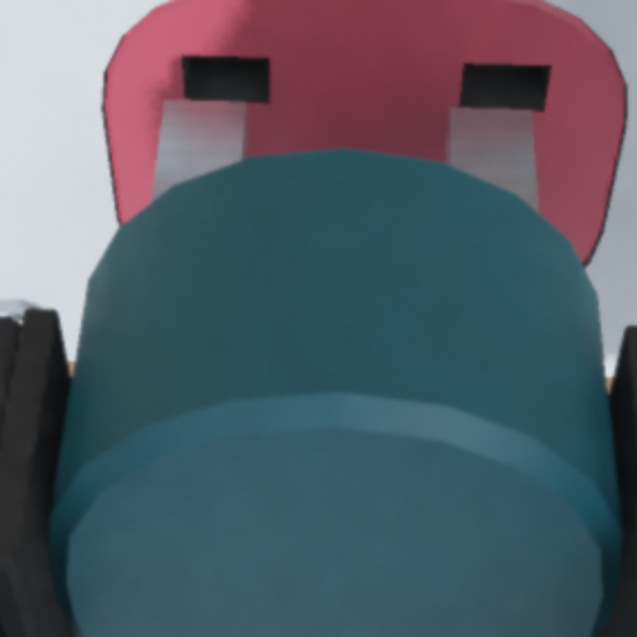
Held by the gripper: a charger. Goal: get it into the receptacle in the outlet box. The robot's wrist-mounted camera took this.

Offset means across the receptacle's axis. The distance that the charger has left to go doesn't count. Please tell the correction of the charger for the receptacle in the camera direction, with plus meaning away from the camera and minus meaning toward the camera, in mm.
-1 mm

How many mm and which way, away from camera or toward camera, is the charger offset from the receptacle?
1 mm away from the camera.

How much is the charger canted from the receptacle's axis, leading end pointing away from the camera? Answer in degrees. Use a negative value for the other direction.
0

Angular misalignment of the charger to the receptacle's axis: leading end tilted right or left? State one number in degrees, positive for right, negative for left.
0

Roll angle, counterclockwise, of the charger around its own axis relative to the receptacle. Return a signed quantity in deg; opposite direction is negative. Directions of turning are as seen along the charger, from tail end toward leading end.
0

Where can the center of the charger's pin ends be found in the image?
(344, 209)

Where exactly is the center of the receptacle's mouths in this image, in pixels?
(362, 173)

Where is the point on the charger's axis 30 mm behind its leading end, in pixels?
(336, 502)

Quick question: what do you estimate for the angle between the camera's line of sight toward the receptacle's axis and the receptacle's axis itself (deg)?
43 deg

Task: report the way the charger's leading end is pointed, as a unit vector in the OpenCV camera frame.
[0.02, -0.81, 0.59]

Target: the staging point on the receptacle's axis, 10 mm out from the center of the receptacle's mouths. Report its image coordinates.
(360, 259)

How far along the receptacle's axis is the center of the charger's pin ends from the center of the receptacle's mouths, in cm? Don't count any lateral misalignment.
0.3 cm

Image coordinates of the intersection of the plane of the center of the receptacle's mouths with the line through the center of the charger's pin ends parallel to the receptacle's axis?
(345, 181)

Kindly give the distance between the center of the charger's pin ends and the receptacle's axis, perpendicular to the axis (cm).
0.2 cm
